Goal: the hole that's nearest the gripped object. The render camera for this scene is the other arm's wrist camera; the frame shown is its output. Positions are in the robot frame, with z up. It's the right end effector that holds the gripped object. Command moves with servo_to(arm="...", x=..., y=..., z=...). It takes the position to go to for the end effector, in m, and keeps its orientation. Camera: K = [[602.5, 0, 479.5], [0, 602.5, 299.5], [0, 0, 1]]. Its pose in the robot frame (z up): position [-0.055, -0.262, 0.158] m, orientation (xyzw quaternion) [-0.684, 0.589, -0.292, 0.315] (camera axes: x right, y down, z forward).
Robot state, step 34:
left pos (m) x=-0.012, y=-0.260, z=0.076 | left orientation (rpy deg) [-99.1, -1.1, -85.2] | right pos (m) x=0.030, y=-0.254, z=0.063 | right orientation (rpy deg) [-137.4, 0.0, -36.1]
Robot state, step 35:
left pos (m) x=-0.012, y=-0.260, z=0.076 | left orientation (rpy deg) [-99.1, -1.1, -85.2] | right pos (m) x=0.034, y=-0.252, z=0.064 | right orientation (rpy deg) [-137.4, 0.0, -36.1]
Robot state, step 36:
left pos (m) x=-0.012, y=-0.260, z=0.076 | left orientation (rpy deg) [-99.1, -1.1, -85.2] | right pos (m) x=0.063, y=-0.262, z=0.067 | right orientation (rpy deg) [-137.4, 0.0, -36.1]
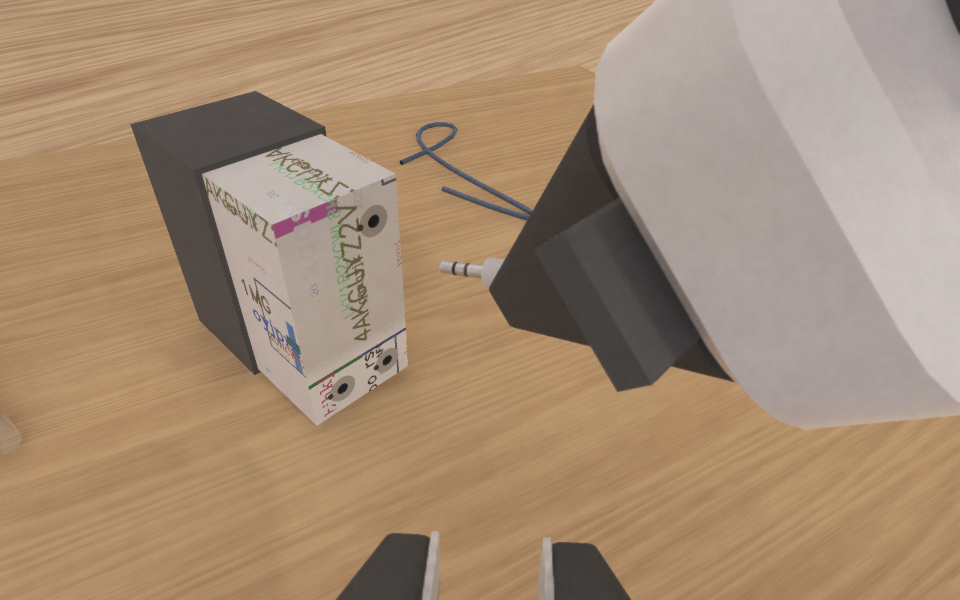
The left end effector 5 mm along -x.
servo_to(arm="left", x=-0.017, y=-0.260, z=0.076)
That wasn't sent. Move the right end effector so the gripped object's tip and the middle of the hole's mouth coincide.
servo_to(arm="right", x=0.079, y=-0.239, z=0.068)
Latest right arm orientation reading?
[-137.4, 0.0, -36.1]
